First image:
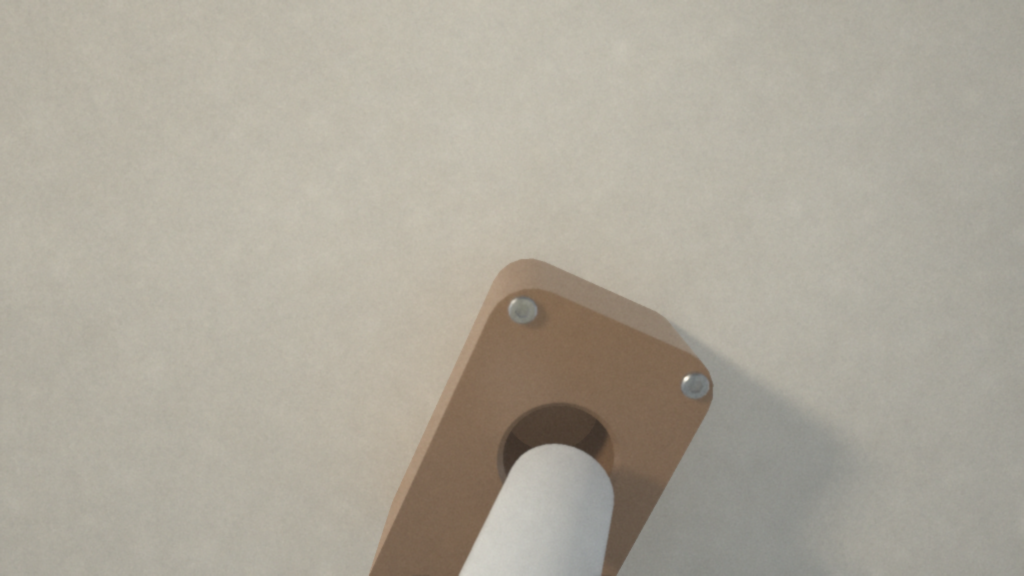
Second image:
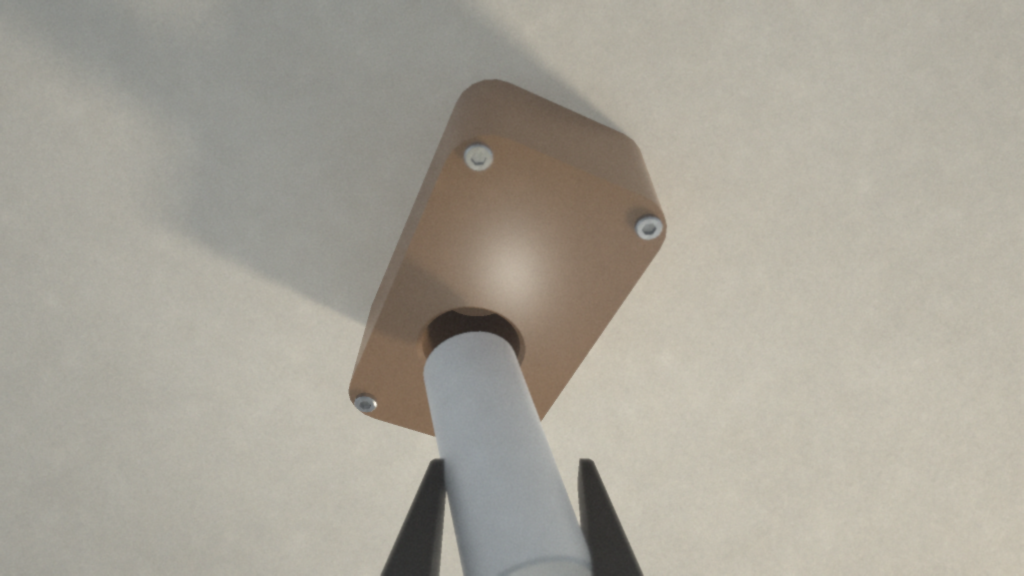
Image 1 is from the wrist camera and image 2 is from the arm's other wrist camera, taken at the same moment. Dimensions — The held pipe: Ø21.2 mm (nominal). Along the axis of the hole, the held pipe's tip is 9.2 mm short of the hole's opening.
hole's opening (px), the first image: [558, 460]
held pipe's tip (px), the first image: [559, 493]
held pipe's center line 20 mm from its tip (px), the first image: [539, 554]
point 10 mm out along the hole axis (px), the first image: [562, 485]
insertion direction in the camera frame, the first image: [0.00, -0.23, 0.97]
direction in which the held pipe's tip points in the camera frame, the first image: [0.24, -0.23, 0.94]
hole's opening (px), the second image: [470, 349]
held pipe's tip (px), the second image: [470, 368]
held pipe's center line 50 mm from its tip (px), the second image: [526, 565]
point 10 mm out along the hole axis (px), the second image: [468, 378]
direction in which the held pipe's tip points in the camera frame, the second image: [-0.24, -0.56, 0.79]
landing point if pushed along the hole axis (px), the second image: [472, 342]
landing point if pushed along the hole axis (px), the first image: [556, 470]
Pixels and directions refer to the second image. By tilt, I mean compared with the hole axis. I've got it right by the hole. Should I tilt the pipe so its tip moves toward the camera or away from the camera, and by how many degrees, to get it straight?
Tip toward the camera, 1.8°
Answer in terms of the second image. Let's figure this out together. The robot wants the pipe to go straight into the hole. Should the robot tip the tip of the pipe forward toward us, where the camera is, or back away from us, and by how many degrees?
Forward toward us, 1.8 degrees.
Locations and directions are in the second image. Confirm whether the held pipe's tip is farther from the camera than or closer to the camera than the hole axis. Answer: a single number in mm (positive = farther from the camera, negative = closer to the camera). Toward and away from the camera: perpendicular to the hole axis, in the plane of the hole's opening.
-2.4
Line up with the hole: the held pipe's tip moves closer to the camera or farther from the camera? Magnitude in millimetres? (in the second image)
farther, 2.4 mm
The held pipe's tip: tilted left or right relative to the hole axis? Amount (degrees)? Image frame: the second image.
left, 13.6°
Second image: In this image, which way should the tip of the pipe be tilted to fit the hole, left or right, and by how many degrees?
Right, 13.6 degrees
